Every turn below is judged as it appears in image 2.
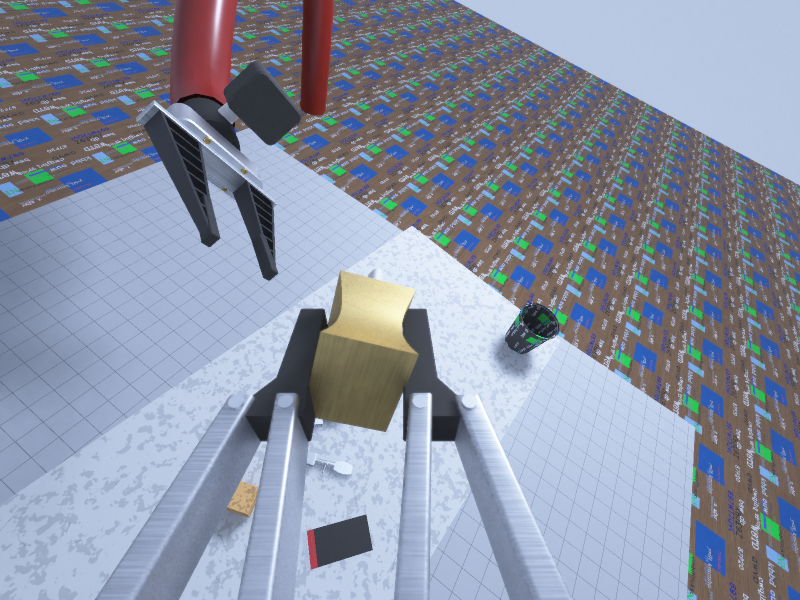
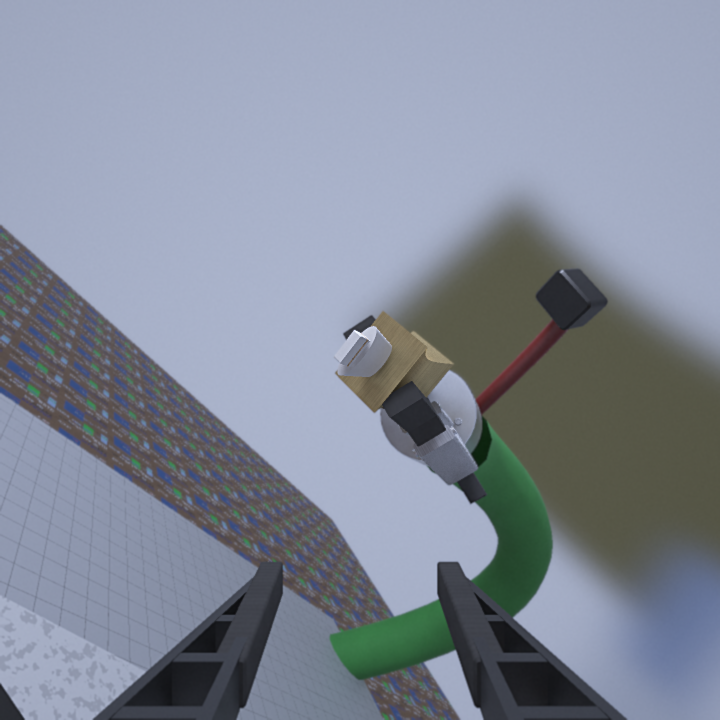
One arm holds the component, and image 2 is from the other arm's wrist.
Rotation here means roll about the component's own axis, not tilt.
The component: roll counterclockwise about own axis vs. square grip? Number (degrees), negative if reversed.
+16
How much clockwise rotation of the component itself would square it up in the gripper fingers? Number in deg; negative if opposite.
+16
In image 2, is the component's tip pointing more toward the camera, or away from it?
Toward
